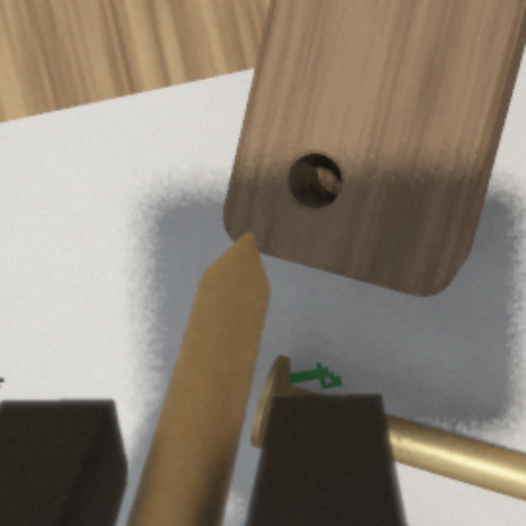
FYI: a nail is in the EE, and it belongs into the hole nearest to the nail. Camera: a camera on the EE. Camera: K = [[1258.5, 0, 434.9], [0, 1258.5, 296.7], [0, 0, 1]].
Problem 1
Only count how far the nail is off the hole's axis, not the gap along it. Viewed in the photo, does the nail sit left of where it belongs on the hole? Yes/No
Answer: No
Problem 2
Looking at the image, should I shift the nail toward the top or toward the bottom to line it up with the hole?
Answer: Shift it toward the top of the image.
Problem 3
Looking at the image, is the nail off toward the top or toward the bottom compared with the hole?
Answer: It's off toward the bottom of the image.
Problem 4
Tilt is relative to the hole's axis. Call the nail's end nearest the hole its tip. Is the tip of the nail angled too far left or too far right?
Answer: Too far left
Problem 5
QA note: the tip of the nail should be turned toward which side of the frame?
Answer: Right
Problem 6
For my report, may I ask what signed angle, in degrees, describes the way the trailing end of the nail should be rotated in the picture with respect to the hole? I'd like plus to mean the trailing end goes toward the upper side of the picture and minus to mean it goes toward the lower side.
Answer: +23°
